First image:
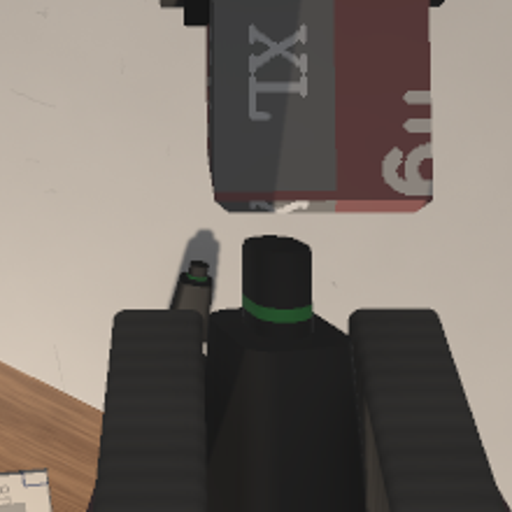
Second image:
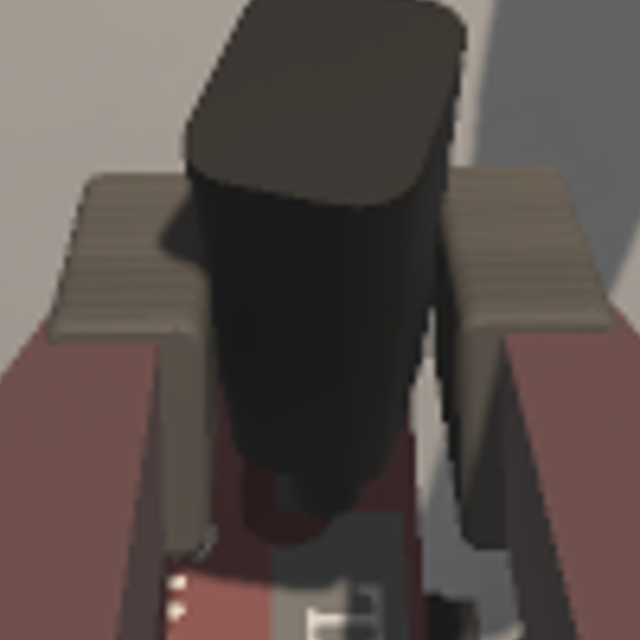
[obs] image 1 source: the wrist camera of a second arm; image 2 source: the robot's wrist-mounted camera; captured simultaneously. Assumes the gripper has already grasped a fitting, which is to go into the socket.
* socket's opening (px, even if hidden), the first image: (303, 186)
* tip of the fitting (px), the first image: (276, 243)
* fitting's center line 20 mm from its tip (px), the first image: (278, 483)
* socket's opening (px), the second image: (287, 491)
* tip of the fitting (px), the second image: (330, 470)
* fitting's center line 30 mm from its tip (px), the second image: (328, 98)
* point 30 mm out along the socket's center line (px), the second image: (279, 132)
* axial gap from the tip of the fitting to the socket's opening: 4 mm
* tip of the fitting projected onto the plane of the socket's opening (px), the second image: (330, 518)
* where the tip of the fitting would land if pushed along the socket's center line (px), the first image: (275, 191)
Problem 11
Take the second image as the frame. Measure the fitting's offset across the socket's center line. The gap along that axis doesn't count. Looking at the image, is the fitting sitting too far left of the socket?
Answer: No
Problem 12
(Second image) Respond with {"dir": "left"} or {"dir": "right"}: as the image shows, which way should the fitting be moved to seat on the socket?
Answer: {"dir": "left"}
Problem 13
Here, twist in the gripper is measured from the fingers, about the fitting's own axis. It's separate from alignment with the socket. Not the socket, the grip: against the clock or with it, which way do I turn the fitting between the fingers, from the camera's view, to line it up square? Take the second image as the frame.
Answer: against
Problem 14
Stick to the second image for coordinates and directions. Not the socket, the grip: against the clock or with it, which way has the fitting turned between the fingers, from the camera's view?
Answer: with
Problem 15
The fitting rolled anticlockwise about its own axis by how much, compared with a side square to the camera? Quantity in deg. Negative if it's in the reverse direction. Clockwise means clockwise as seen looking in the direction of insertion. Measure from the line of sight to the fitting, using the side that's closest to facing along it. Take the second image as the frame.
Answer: -16
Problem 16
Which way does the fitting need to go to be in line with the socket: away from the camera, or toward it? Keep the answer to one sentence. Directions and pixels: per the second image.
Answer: It needs to go away from the camera.
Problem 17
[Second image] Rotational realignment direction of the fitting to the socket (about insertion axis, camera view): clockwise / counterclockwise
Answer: counterclockwise
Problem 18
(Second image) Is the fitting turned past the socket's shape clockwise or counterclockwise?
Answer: clockwise
